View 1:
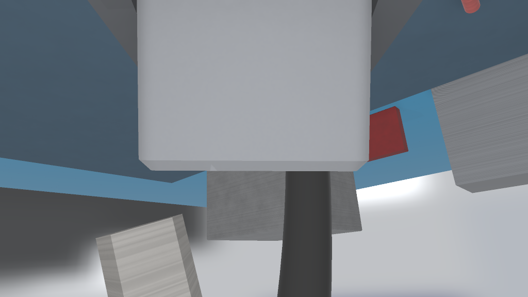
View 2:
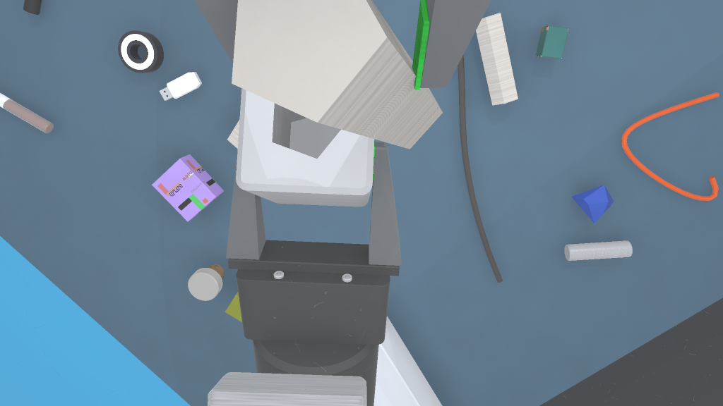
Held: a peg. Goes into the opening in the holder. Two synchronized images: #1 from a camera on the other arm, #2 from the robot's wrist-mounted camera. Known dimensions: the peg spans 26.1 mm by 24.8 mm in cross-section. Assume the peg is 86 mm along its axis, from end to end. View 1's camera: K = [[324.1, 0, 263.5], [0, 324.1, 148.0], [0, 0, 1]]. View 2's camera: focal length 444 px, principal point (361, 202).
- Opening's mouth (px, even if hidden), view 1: (255, 161)
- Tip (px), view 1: (141, 225)
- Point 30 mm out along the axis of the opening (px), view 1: (255, 259)
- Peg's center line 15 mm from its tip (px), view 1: (152, 274)
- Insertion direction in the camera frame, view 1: [0.00, -1.00, -0.04]
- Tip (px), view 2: (402, 109)
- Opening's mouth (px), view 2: (306, 120)
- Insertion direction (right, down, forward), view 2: [-0.01, 0.08, 1.00]
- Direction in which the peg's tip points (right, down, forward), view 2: [0.27, -0.07, 0.96]
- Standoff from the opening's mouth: 19.6 mm
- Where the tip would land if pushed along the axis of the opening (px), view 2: (397, 124)
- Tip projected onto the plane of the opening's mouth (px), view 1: (140, 161)
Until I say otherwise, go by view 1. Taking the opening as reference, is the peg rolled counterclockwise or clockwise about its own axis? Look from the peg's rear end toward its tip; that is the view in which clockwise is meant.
Clockwise
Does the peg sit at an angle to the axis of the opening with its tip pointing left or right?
Left
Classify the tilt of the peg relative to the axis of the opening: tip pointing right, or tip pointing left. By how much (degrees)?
14° left
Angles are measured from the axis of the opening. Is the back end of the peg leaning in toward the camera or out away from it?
toward
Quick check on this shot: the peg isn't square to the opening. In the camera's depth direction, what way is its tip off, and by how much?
Away from the camera, 12°
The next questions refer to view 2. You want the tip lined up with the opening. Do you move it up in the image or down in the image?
Up
